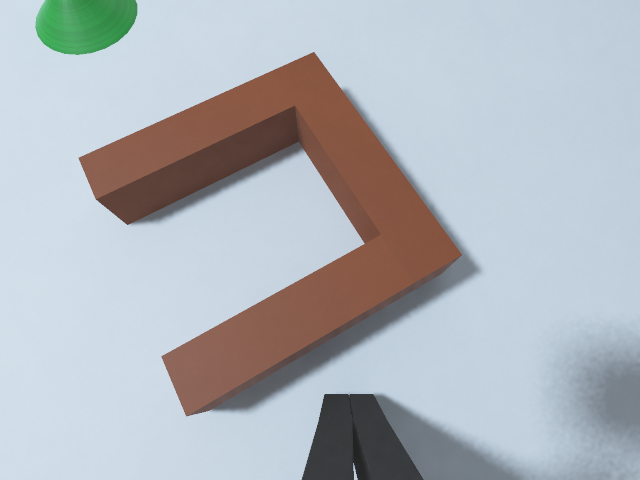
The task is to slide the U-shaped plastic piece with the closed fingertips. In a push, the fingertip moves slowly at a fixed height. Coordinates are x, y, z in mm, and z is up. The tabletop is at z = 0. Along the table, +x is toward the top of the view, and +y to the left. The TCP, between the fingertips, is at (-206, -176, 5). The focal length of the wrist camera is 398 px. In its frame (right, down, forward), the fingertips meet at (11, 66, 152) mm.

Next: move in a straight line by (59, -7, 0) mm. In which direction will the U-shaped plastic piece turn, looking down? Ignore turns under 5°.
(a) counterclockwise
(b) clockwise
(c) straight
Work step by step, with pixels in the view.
The push goes from (349, 412) to (361, 263).
In the view, it goes mostly up.
The center of mass is at (287, 206). Projected to the push's height, it's at (289, 214).
The push's line passes right of the center of mass.
Pushing up, right of the center of mass, turns it counterclockwise.
Answer: a
